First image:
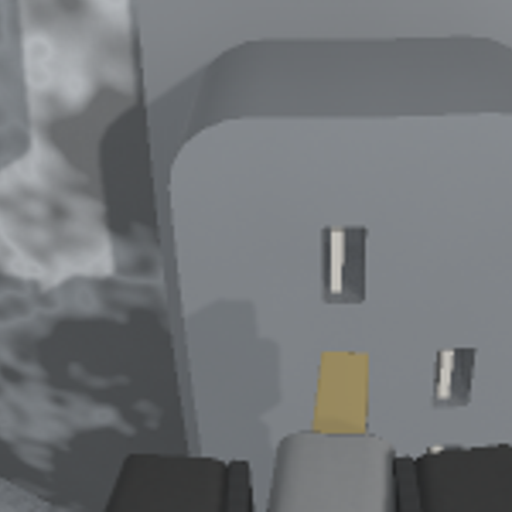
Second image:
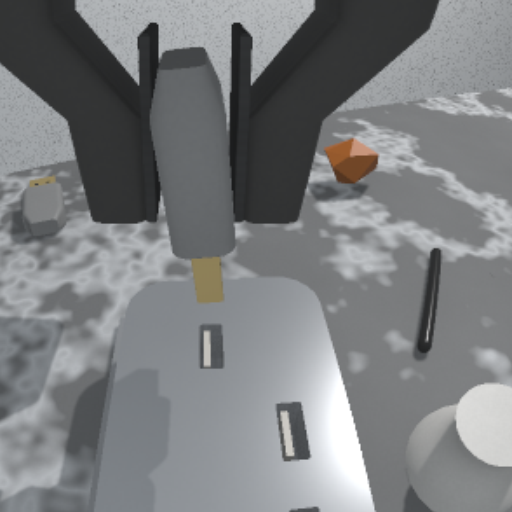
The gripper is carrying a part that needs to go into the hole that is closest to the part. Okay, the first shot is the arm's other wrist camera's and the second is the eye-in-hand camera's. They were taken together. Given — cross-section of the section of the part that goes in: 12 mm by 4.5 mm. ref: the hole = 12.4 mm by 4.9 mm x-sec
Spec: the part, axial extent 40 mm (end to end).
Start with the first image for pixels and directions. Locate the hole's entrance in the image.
(344, 266)

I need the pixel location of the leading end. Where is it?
(345, 387)

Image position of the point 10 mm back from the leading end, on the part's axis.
(338, 463)

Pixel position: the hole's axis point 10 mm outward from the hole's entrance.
(344, 323)

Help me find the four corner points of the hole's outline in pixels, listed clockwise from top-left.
(322, 227), (366, 226), (364, 303), (323, 303)

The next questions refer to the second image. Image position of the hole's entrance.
(211, 345)

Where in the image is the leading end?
(209, 279)

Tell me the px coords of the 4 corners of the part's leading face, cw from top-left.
(197, 258), (220, 256), (224, 302), (197, 304)

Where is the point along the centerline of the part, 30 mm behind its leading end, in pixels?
(190, 123)

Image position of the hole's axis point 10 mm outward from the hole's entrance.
(210, 312)

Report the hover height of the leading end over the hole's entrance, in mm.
19.2 mm

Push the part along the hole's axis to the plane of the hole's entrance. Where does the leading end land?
(211, 348)

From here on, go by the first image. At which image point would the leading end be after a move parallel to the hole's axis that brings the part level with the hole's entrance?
(344, 271)

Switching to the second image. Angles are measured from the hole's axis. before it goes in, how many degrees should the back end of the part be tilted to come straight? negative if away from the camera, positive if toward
-2.3°

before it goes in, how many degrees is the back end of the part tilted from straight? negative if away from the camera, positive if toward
+2.3°

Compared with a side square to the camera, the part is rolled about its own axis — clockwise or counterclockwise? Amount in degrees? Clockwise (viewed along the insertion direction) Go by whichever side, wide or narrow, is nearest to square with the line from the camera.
clockwise, 3.0°

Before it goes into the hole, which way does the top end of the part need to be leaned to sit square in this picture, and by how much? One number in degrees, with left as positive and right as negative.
-3.6°

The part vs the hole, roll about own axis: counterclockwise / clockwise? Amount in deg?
counterclockwise, 0.4°
